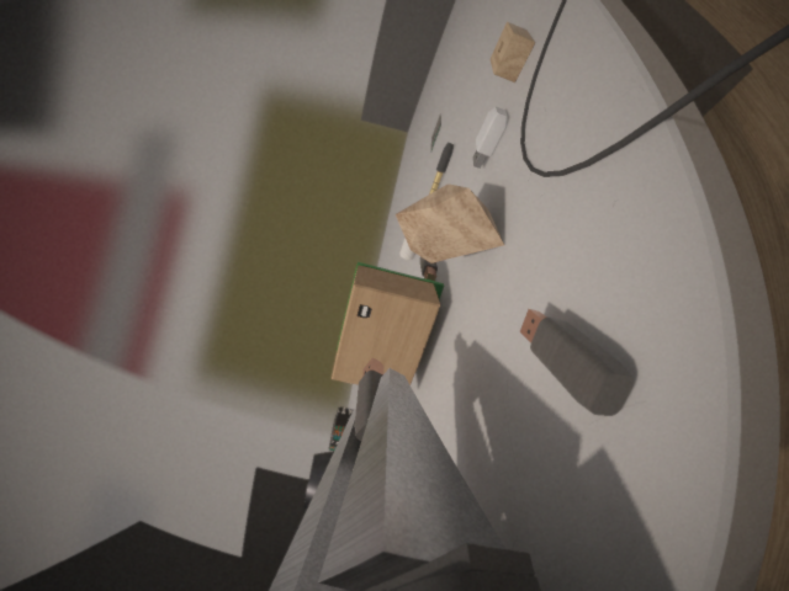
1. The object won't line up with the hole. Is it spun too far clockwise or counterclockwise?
It's spun 19° too far clockwise.

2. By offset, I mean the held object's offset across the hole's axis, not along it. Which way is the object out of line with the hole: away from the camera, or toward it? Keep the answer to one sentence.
It is out of line away from the camera.

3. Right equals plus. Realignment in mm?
-7.3 mm
